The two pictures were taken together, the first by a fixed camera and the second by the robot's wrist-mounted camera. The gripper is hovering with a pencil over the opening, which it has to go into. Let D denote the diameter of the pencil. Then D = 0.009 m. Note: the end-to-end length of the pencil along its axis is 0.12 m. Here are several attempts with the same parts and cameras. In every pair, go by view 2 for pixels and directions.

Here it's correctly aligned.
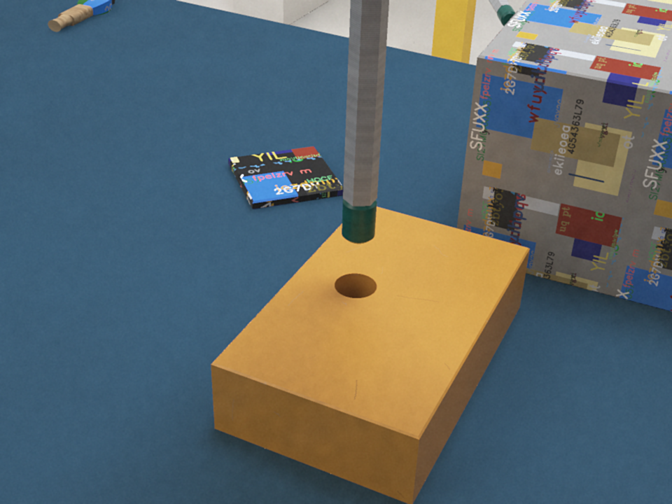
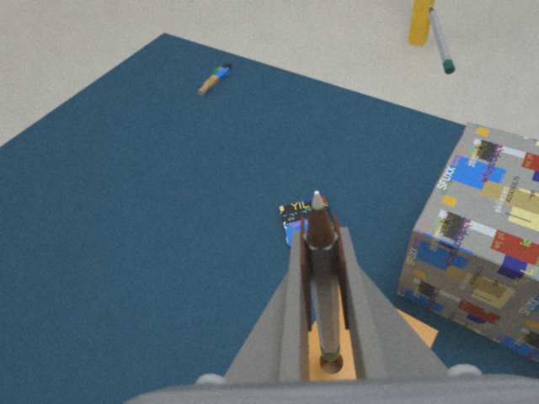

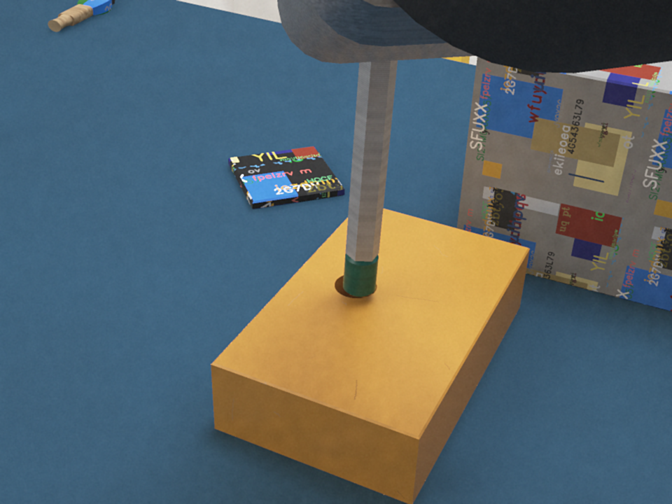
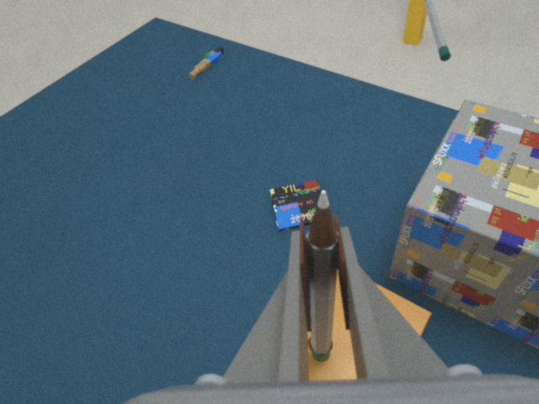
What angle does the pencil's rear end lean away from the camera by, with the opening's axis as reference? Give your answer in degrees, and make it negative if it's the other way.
0

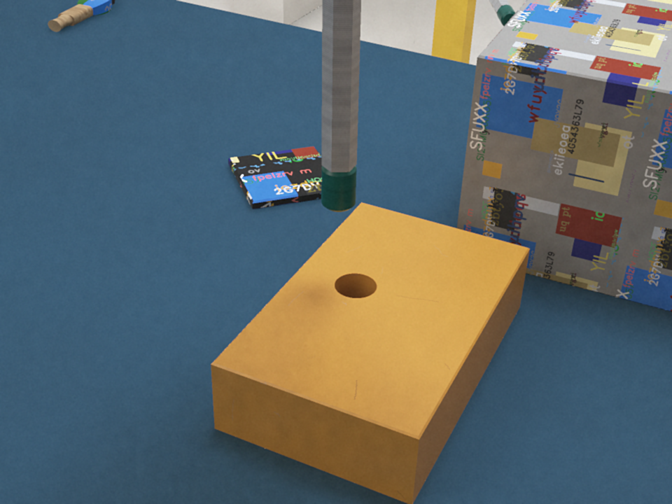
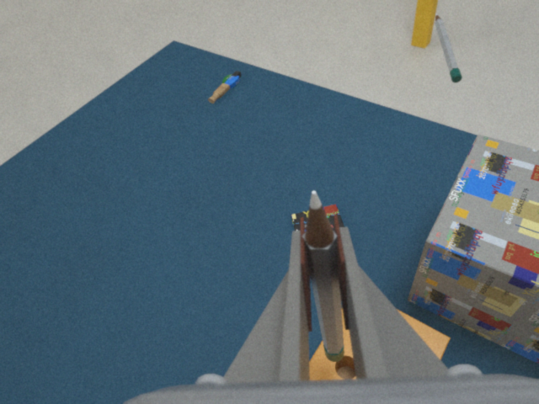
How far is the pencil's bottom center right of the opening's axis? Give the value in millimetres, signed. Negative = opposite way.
-5.6
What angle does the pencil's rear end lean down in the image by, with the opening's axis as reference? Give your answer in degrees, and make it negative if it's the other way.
0

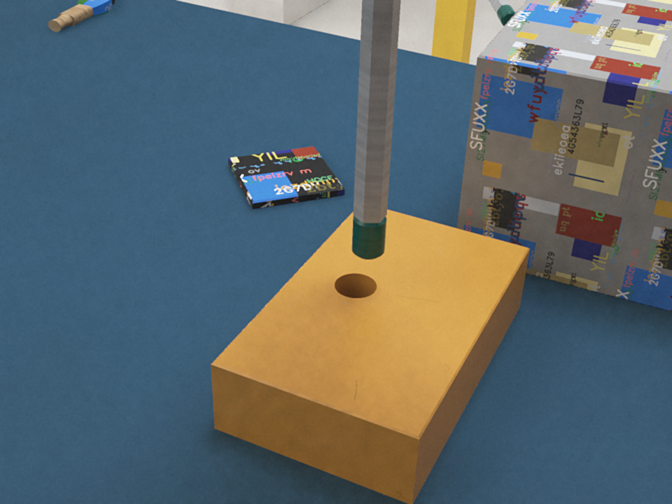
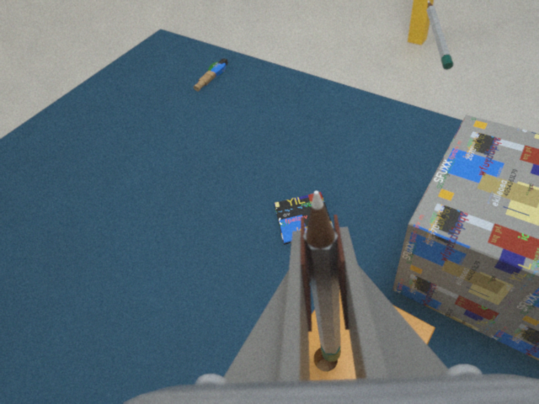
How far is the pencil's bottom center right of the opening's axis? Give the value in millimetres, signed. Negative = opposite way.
2.9
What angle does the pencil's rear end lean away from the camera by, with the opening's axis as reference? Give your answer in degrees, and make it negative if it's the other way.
0
